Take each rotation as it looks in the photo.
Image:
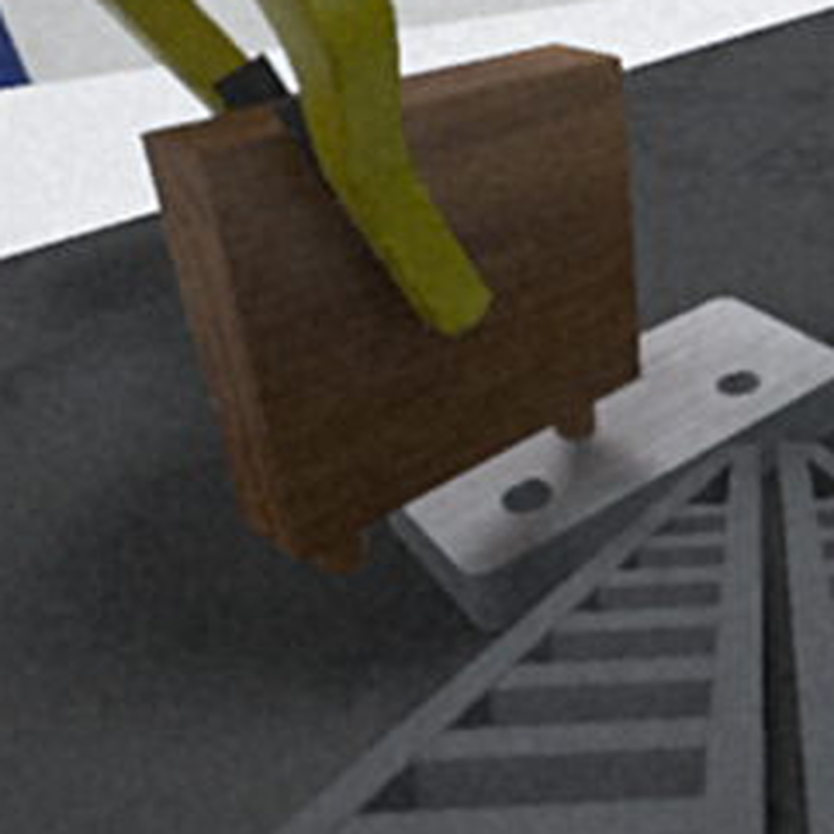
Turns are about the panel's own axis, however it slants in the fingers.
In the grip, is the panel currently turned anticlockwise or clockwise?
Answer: anticlockwise
